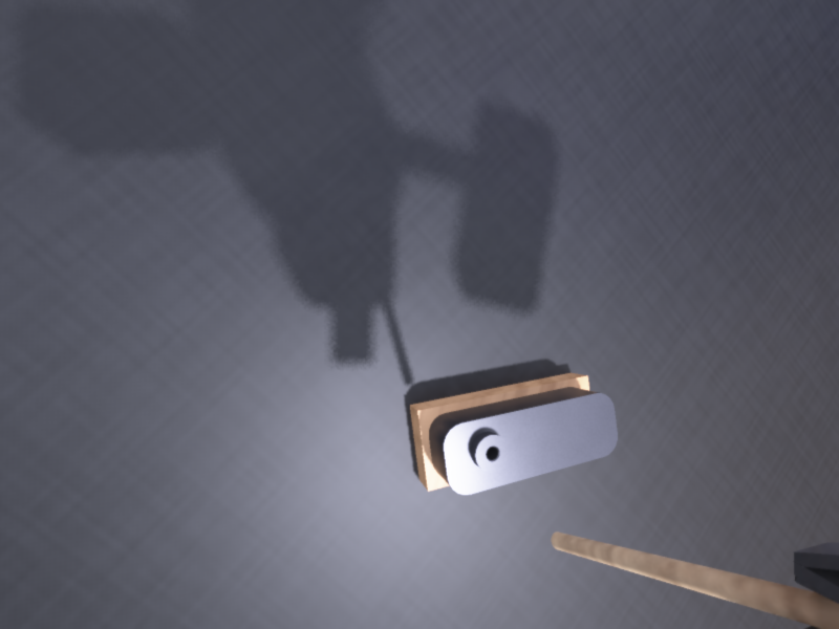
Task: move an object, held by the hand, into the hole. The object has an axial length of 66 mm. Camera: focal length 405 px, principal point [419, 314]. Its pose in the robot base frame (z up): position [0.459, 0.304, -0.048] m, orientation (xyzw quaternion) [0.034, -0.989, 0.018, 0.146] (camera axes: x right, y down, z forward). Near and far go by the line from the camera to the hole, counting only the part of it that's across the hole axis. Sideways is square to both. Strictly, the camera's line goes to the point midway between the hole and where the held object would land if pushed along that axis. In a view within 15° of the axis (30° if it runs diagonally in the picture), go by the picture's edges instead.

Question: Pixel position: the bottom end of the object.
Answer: [557, 540]
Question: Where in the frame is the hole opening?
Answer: [492, 453]
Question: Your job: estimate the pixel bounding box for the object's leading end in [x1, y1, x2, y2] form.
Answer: [550, 531, 563, 549]
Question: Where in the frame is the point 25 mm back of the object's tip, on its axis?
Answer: [630, 560]
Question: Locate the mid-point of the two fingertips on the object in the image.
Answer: [811, 600]
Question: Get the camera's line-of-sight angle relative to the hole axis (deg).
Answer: 32
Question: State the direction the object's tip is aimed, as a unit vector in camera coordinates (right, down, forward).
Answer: [-0.29, 0.34, 0.89]
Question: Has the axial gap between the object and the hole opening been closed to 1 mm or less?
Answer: No
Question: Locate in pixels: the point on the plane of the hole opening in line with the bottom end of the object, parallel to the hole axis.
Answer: [481, 478]
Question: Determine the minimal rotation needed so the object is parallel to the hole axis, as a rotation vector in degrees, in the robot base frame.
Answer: [-19, 0, 0]
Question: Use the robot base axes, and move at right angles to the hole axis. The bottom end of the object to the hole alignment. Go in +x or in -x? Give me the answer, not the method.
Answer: -x
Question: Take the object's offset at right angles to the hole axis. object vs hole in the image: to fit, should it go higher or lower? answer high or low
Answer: high
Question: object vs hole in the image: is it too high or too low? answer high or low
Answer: low
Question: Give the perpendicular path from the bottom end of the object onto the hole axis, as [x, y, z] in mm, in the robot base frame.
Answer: [-3.8, -8.6, 0.0]
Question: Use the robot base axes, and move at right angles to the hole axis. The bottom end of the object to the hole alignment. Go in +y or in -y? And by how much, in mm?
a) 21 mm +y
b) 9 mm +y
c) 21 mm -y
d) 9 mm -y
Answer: d
